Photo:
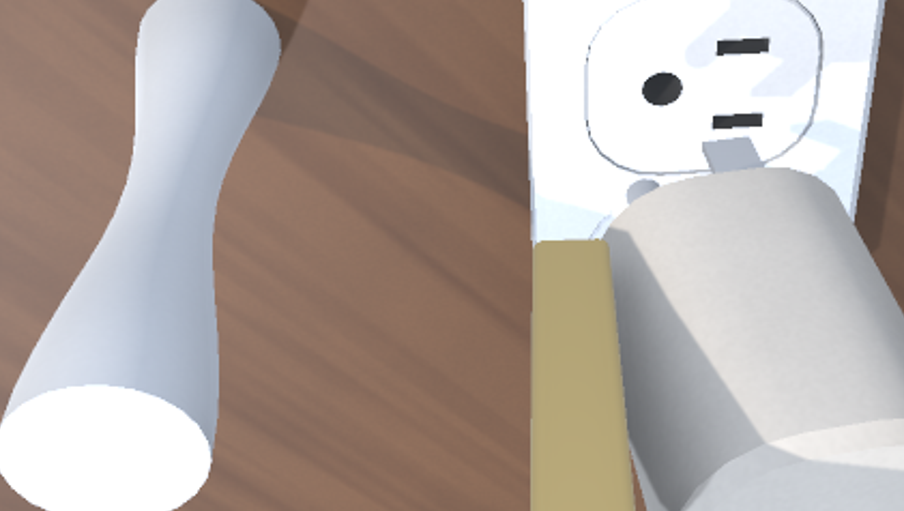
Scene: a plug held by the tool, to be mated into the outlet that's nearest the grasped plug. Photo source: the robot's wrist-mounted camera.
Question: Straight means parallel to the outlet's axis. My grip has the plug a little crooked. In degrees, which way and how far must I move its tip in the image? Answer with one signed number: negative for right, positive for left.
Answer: -5°
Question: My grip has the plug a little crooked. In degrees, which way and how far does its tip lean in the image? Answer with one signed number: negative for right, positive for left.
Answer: 5°
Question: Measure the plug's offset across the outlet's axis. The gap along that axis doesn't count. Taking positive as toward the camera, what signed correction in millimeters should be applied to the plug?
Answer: +4.7 mm
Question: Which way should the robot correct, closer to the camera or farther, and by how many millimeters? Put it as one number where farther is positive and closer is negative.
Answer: -4.7 mm
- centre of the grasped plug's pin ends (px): (685, 184)
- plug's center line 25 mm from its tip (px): (738, 316)
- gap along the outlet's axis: 13.7 mm
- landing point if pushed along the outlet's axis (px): (670, 123)
